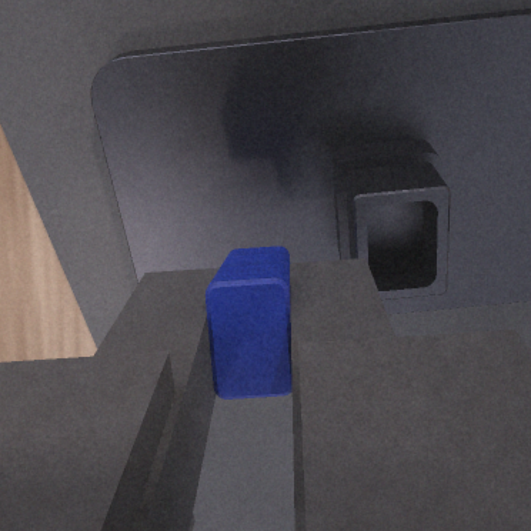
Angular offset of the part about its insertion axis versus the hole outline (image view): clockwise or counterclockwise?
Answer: clockwise
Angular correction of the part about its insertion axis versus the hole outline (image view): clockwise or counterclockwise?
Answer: counterclockwise
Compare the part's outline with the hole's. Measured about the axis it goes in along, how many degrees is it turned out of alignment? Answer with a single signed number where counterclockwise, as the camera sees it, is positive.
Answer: -2 degrees
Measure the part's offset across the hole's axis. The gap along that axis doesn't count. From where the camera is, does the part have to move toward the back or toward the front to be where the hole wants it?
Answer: front
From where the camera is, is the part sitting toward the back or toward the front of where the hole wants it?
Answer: back
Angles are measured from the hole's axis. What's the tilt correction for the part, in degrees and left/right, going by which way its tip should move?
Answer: 2° right
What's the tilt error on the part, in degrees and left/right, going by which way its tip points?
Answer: 2° left
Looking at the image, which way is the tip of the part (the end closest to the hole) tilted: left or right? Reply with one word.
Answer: left
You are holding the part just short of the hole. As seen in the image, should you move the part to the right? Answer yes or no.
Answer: Yes
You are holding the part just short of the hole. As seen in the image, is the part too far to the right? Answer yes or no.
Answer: No
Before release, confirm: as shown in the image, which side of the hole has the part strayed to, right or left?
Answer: Left
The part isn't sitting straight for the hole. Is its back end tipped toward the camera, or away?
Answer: Toward
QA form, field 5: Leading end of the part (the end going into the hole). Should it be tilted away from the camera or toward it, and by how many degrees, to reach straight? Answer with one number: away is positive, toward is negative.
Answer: -19°
